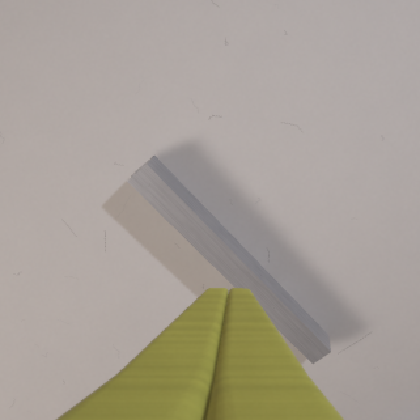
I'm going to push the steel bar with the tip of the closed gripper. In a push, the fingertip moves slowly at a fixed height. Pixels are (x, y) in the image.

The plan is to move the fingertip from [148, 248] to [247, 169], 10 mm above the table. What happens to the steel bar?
It slides, and turns clockwise by about 35° (seen from above).
